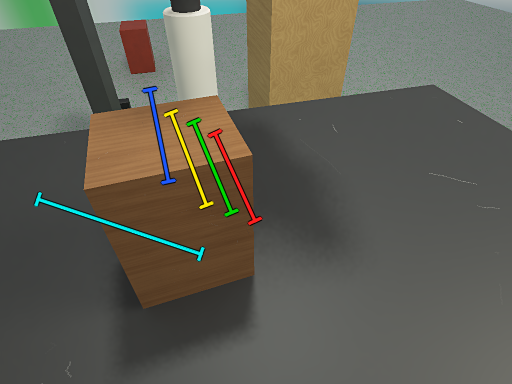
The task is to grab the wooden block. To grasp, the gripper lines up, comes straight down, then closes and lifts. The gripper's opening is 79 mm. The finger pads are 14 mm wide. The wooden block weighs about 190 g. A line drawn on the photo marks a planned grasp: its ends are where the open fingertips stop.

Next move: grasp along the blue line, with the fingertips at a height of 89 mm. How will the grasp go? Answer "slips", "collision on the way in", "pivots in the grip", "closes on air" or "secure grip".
closes on air
